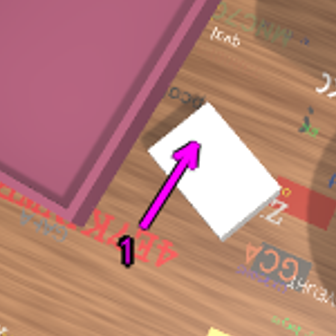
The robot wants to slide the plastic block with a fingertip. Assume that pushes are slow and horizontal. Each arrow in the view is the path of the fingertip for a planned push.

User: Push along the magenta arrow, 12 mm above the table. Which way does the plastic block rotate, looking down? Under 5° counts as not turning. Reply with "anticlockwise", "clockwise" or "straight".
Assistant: clockwise
